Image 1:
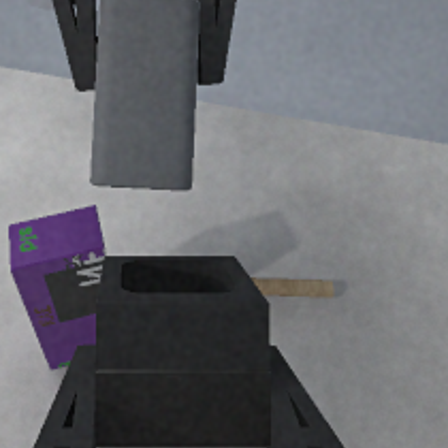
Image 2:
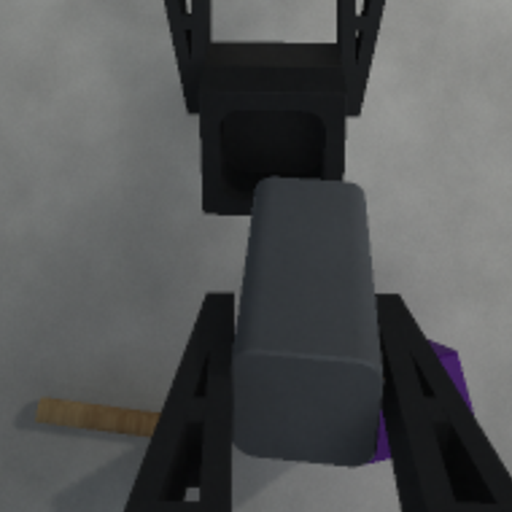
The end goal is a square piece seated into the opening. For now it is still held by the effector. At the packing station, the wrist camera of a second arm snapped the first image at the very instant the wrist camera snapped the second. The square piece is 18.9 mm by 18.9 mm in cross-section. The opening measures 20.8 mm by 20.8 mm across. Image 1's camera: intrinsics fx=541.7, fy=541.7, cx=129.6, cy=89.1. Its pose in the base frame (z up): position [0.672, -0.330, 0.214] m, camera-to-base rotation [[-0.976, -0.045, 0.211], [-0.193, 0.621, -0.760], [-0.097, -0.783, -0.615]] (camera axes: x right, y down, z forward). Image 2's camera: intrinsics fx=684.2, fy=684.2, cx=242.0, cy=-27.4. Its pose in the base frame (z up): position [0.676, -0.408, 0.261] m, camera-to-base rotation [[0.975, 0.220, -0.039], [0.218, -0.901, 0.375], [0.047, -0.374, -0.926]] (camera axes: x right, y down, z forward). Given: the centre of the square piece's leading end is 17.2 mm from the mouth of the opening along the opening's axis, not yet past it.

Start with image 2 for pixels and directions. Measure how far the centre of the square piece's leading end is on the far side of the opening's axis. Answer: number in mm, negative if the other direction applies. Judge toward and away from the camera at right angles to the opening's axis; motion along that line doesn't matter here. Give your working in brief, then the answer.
Image 2: tip at x=308, y=223, opening at x=272, y=157
Image 1: tip at x=140, y=183, opening at x=175, y=275
Let g be the gap along the axis, d the offset away from image 2's camera, and s the offset to the right in image 2
s ≈ 6.5 mm
In image 2 it looks 10.9 mm out along the axis: 0.55 g + 0.83 d - 0.03 s = 10.9
In image 1 it looks 16.9 mm out along the axis: 0.96 g + 0.28 d - 0.03 s = 16.9
Solving: g = 17.2 mm, d = 1.9 mm
So: 1.9
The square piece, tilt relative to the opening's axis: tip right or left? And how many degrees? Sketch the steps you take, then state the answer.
Tip at x=308, y=223
30 mm back along its center line: x=305, y=376
If it were straight, that would be at x=317, y=372
The difference has a component of 11.6 px left
At about 7.52 px/mm, that's 11.6 / 7.52 = 1.5 mm
Its rear end leans asin(1.5 / 30) = 3° that way, so its tip points right
So: 3° right
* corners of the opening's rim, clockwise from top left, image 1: x=121, y=260, x=220, y=260, x=240, y=293, x=119, y=293
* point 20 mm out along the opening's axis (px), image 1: x=175, y=170
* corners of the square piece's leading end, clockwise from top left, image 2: x=254, y=174, x=366, y=181, x=360, y=270, x=254, y=262
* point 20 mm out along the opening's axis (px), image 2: x=270, y=224
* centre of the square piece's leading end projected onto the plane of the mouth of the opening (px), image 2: x=305, y=165
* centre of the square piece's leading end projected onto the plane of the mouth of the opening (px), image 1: x=140, y=272
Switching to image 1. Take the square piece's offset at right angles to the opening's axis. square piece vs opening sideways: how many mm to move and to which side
6.6 mm, right
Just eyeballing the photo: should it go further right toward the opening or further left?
It should go further right.
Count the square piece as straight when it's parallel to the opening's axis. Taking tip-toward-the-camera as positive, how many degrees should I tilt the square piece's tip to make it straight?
-2 degrees
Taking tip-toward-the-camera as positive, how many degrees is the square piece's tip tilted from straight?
2 degrees
